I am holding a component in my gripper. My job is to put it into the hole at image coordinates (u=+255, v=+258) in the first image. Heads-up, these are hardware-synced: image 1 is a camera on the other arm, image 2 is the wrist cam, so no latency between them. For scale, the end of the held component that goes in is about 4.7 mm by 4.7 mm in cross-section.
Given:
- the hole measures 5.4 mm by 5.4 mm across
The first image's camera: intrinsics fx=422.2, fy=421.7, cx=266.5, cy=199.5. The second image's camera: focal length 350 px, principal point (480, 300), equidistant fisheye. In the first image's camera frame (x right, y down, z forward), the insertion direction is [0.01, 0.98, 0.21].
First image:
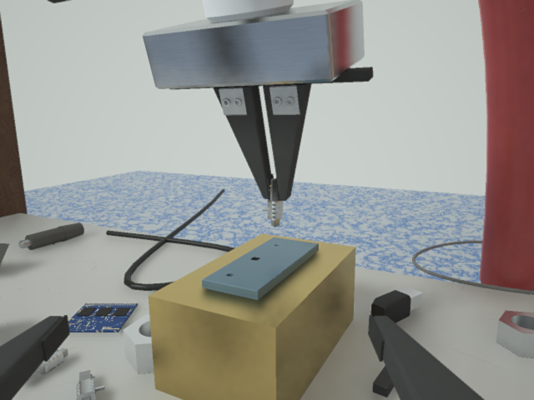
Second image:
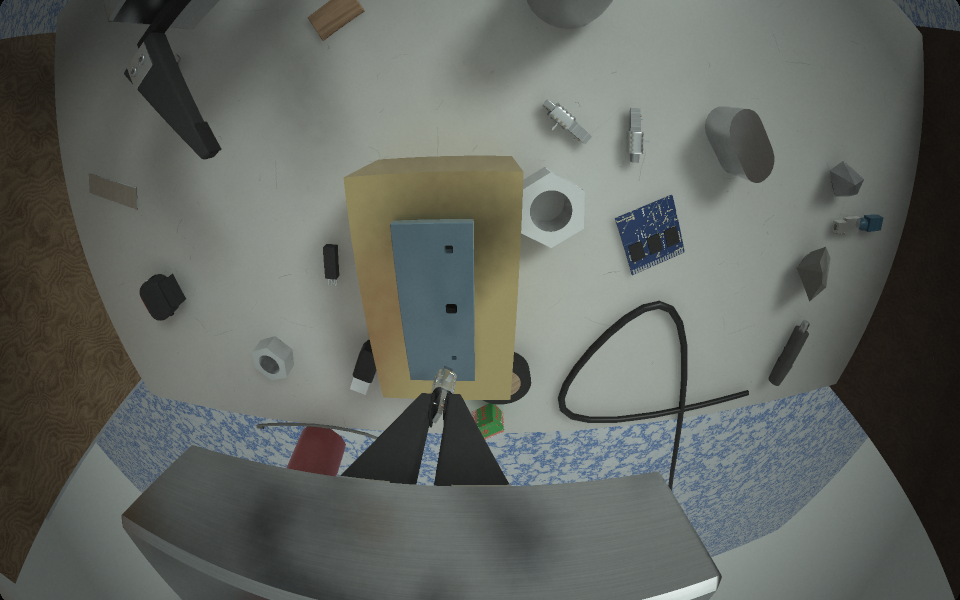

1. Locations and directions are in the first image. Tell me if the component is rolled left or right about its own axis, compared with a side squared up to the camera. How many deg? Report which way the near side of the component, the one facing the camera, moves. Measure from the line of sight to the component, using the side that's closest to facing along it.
Hard to tell from this view: probably between 17° left and 52° right. A closer look or another angle would help.
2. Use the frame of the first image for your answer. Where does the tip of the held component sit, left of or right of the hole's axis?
right
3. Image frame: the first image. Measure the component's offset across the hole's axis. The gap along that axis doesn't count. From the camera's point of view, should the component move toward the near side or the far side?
Toward the near side.
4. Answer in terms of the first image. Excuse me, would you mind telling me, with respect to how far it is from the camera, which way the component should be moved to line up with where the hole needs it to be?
Nearer the camera
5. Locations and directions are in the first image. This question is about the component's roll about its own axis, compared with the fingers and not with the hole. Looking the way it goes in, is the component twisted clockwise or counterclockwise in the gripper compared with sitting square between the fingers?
It's twisted clockwise in the gripper.
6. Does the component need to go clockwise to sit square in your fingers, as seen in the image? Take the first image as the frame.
No
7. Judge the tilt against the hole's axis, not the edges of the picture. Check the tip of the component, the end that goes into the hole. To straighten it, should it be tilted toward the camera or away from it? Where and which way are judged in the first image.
Toward the camera
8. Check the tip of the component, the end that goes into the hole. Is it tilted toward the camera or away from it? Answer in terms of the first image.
Away from it
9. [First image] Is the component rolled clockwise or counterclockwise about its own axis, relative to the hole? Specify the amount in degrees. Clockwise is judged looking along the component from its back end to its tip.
28° clockwise
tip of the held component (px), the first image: (275, 225)
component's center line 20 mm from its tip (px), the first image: (275, 197)
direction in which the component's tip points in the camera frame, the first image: [0.01, 0.95, 0.32]
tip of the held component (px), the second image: (447, 370)
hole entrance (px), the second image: (451, 308)
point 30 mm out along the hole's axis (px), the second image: (446, 347)
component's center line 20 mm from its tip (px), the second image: (441, 397)
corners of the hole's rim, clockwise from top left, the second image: (445, 304), (456, 304), (457, 313), (446, 313)
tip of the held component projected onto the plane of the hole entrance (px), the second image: (449, 349)
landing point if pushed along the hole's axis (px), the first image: (275, 248)
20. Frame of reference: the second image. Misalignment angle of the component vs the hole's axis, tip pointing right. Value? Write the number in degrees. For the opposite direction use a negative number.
+4
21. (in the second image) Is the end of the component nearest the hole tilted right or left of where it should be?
right
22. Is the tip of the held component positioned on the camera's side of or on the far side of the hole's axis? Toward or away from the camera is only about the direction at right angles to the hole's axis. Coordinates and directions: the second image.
far side
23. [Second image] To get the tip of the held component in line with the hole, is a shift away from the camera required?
no
